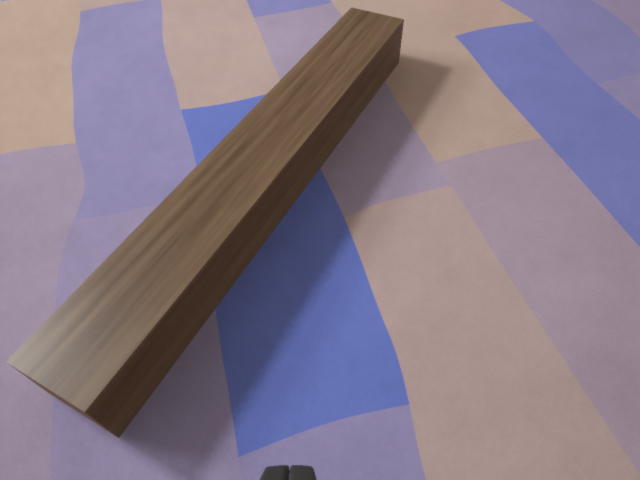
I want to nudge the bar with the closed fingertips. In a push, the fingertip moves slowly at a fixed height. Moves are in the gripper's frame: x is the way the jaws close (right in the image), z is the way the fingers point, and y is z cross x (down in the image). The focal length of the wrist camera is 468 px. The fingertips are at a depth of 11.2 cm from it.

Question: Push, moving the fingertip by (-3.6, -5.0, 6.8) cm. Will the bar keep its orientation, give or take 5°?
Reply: No.

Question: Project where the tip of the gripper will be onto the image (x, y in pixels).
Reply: (195, 213)

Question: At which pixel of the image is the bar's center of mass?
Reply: (267, 162)
